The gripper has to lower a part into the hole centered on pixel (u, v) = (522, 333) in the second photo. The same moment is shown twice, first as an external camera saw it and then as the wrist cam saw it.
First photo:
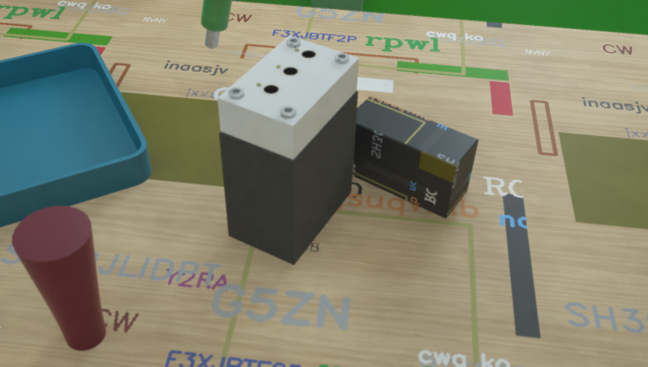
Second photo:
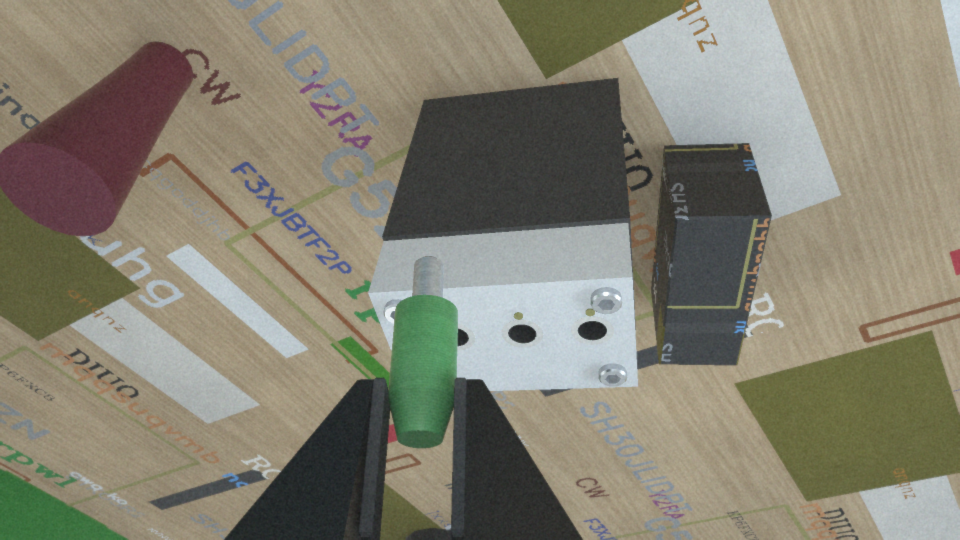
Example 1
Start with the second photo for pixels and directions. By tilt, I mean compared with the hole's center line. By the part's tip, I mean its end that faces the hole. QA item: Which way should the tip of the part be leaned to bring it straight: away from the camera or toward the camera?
The tip should be leaned 9.9° away from the camera.
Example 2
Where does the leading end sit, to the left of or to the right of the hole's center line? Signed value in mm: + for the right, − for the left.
-20
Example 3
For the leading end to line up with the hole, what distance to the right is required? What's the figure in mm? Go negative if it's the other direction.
20
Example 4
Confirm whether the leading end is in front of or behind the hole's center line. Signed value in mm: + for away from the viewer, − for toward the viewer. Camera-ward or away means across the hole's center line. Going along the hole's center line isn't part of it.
-26
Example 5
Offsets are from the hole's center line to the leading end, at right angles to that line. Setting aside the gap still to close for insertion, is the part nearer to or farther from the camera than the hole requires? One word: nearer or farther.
nearer
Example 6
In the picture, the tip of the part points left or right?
left
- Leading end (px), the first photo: (211, 45)
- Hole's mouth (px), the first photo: (290, 71)
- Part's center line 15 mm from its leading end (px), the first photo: (215, 15)
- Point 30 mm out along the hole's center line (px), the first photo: (290, 6)
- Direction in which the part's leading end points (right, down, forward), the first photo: [-0.23, 0.69, 0.69]
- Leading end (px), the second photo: (429, 262)
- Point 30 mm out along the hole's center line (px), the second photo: (513, 453)
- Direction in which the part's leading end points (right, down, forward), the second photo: [0.00, -0.81, 0.59]
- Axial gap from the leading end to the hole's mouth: 9 mm
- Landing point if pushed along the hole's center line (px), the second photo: (436, 230)
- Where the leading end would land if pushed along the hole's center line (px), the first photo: (212, 64)
